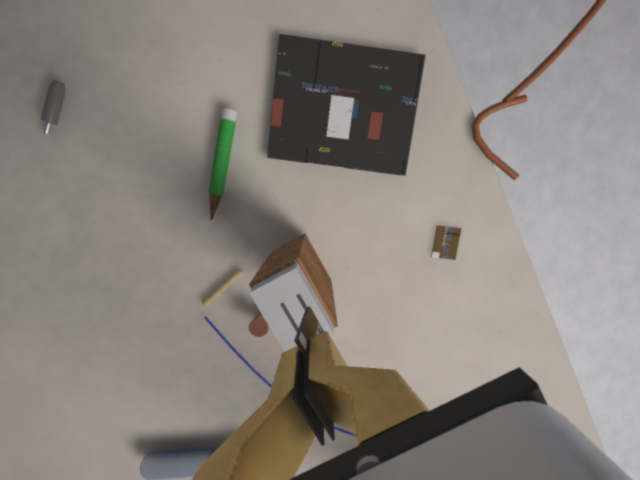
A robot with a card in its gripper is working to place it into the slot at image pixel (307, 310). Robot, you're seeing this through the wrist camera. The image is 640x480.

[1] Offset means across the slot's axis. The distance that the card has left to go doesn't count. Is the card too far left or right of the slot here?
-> right

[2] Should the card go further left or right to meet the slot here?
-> left

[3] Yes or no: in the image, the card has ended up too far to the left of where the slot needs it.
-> No

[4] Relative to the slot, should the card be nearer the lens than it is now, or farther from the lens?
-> Farther

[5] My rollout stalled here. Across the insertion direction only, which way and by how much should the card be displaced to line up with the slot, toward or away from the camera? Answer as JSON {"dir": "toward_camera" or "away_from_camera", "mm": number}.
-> {"dir": "away_from_camera", "mm": 13.9}

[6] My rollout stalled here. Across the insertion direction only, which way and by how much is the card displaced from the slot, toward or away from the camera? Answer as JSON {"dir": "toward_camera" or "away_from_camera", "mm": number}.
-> {"dir": "toward_camera", "mm": 13.9}
